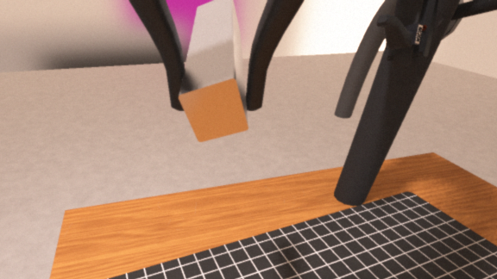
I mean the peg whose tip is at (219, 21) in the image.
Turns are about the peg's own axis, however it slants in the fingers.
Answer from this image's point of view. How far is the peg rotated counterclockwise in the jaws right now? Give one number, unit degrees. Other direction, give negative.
18
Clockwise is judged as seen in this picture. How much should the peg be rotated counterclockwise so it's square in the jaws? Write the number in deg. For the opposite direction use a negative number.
-18
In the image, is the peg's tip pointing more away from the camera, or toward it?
Away
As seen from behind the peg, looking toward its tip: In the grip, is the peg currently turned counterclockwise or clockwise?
Counterclockwise
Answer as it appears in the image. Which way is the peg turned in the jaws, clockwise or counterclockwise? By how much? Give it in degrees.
Counterclockwise, 18°
